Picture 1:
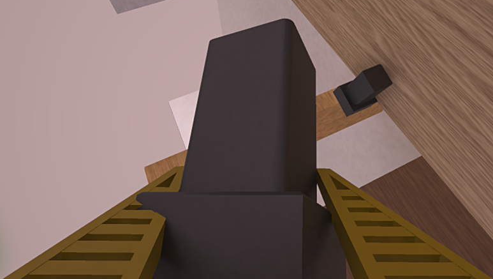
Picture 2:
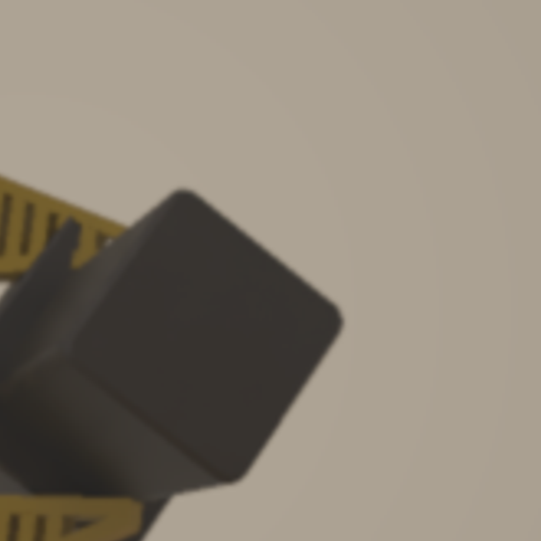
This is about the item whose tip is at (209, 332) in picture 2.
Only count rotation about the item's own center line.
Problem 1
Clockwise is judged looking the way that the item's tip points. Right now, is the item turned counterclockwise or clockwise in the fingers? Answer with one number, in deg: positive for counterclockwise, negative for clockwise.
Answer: 28
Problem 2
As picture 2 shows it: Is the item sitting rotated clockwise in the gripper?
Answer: Yes
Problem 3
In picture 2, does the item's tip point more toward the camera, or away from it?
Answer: Toward
